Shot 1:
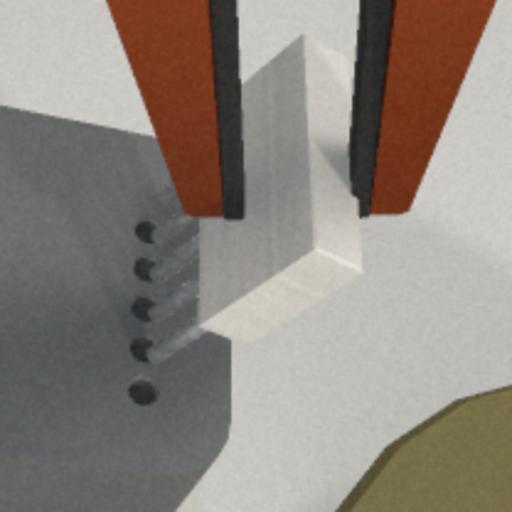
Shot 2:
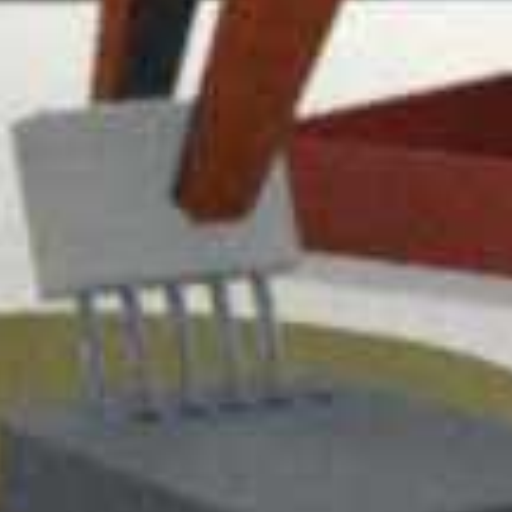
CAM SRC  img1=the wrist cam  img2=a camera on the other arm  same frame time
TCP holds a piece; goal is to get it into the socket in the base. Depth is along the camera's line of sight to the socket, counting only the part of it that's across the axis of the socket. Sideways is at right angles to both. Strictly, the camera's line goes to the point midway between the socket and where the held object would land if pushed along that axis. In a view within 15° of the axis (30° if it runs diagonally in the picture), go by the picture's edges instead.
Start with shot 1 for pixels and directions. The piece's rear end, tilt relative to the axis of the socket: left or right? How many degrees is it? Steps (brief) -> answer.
Bottom at [156, 275]
20 mm back along its center line: [273, 190]
If it were straight, that would be at [211, 171]
The difference has a component of 64.4 px right
At about 10.08 px/mm, that's 64.4 / 10.08 = 6.4 mm
Its rear end leans asin(6.4 / 20) = 19° that way, so its bottom points left
Answer: Right, 19°
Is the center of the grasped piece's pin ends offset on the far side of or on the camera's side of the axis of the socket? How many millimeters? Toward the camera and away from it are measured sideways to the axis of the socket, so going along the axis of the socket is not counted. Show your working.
Shot 1: bottom at [156, 275], socket at [145, 307]
Shot 2: bottom at [193, 402], socket at [233, 407]
Let g be the gap along the axis, d the offset away from shot 1's camera, and s the offset to the right in shot 1
s ≈ -0.6 mm
In shot 1 it looks 3.7 mm out along the axis: 0.55 g + 0.83 d = 3.7
In shot 2 it looks 0.3 mm out along the axis: 0.98 g - 0.05 d + 0.21 s = 0.3
Solving: g = 0.6 mm, d = 4.0 mm
Answer: Far side, 4.0 mm
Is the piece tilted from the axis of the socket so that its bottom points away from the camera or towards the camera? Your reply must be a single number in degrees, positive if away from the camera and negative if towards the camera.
-8
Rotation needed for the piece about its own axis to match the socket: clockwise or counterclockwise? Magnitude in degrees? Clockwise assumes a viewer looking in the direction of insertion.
Counterclockwise, 1°
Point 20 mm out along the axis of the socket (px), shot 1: [199, 206]
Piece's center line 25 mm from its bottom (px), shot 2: [148, 147]
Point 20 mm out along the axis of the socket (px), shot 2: [240, 201]
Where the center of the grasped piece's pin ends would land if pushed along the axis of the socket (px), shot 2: [193, 409]
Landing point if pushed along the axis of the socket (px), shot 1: [155, 278]
